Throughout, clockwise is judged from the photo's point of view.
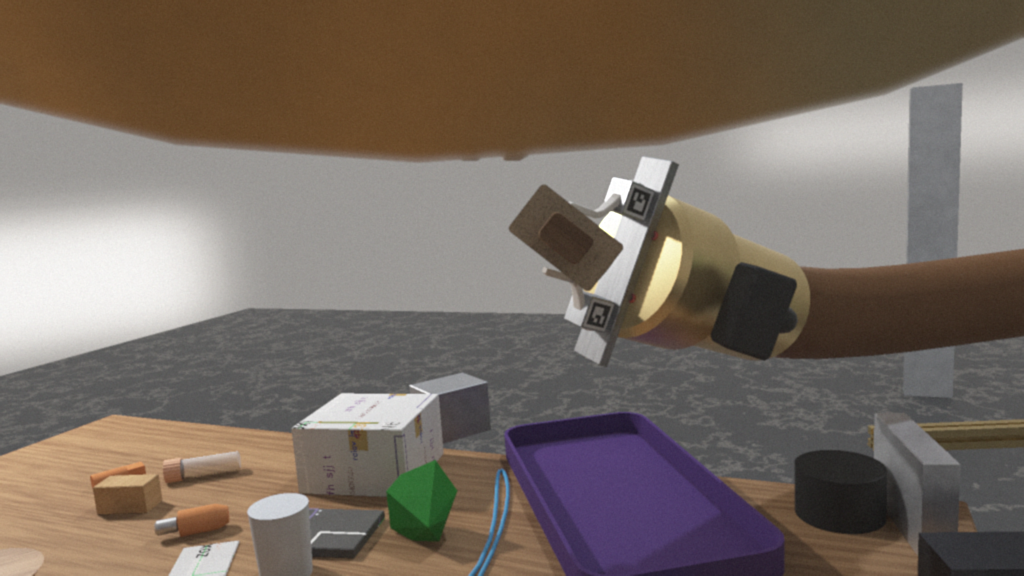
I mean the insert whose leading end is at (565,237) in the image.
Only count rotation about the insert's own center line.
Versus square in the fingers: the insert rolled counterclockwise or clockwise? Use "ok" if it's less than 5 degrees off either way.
Clockwise
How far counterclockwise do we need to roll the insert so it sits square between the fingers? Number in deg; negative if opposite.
19.0
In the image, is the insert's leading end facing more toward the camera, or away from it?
Toward
